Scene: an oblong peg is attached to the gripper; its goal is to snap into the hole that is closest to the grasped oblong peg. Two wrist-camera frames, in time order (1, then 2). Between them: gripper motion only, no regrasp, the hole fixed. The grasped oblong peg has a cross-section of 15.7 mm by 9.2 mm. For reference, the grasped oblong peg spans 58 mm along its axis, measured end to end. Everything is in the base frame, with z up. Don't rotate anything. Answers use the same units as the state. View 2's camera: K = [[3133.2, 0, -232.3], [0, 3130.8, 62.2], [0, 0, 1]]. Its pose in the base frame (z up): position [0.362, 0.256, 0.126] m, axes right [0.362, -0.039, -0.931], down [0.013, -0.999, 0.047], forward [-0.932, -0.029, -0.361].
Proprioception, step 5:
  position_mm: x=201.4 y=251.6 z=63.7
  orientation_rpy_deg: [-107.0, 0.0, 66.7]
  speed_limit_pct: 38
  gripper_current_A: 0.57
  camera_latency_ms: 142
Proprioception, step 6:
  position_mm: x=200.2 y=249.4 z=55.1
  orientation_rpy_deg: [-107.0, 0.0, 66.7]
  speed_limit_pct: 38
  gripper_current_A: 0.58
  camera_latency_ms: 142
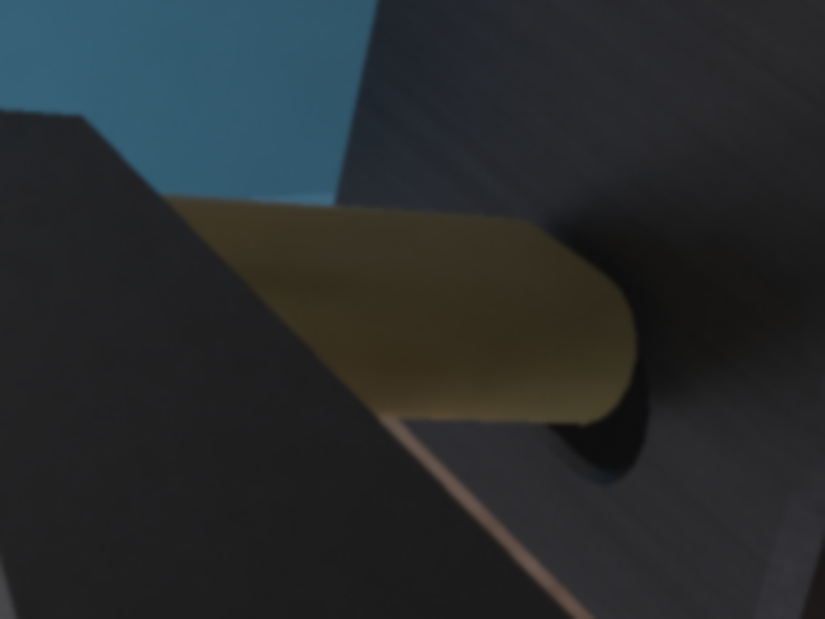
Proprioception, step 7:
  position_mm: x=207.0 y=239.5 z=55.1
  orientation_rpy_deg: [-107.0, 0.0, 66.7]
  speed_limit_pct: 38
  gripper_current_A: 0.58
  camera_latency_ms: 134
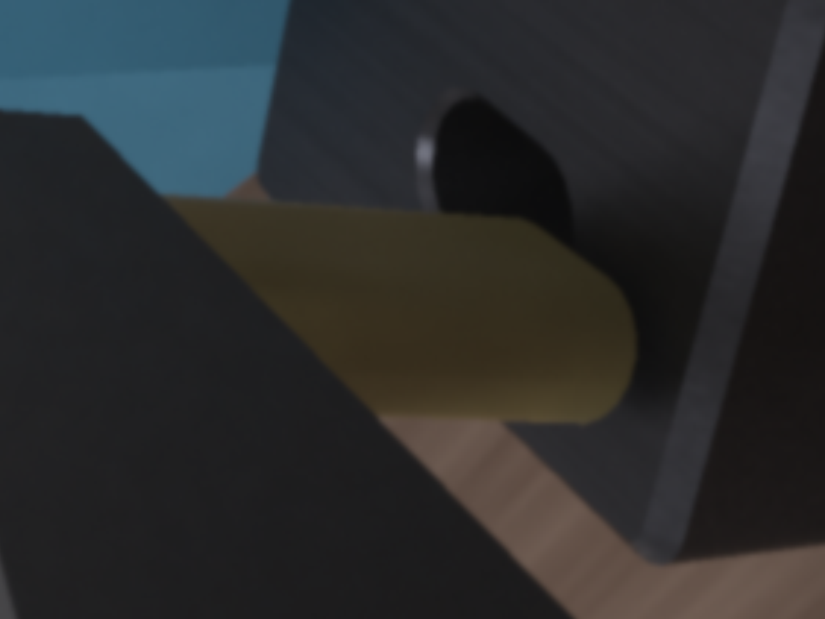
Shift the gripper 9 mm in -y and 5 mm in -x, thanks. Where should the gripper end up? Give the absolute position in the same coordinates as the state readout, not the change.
x=202.0 y=230.5 z=55.1
